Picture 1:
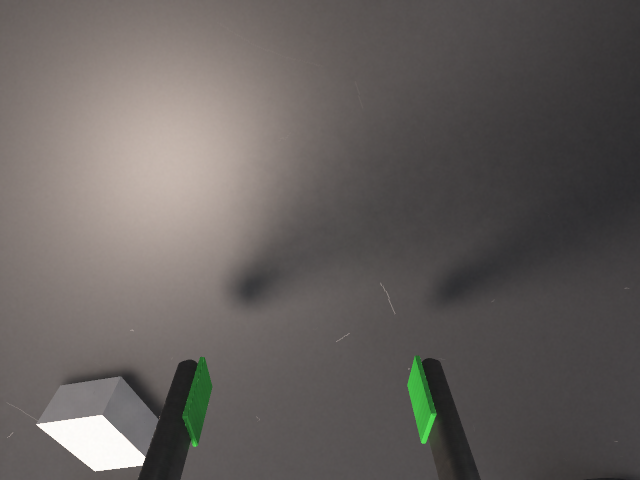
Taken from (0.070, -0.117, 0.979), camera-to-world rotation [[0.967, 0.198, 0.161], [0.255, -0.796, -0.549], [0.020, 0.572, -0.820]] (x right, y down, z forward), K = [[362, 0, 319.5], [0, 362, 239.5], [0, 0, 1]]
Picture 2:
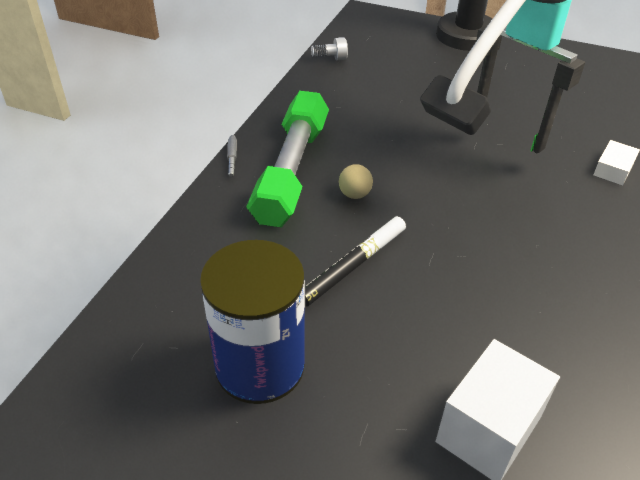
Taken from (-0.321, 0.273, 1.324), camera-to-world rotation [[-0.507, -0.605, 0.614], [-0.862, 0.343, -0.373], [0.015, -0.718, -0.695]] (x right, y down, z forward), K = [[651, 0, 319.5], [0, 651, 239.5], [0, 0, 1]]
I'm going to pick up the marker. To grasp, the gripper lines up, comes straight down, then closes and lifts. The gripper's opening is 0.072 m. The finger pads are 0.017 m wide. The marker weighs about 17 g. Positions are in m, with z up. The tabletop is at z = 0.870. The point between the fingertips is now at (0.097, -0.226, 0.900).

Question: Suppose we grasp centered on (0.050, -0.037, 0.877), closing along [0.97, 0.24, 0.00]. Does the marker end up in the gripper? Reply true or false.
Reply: true
